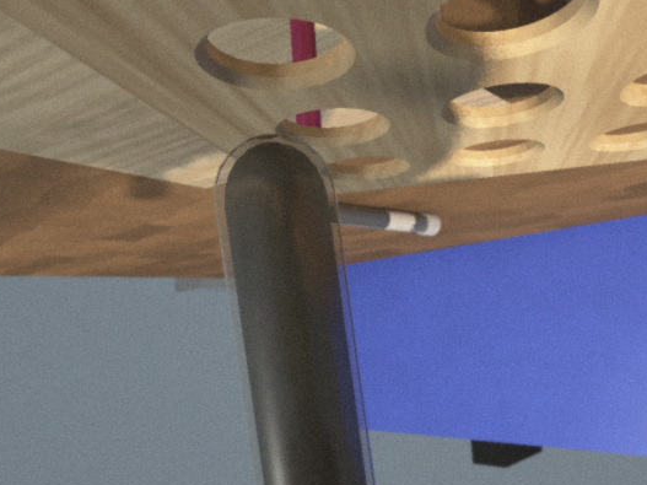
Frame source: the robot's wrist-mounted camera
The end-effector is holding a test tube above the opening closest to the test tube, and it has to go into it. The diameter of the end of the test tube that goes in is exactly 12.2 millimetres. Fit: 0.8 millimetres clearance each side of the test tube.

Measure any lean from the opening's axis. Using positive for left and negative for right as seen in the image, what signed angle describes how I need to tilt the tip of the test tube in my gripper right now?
-4°
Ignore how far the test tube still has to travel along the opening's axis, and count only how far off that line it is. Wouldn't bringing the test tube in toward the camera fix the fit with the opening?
Yes
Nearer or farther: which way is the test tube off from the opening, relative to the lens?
Farther
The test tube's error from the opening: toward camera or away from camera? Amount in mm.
Away from camera, 1.0 mm.
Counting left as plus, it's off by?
1.4 mm
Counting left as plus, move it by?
-1.4 mm
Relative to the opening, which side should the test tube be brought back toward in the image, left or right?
Right
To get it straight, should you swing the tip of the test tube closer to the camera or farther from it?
farther
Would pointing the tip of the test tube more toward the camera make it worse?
Yes
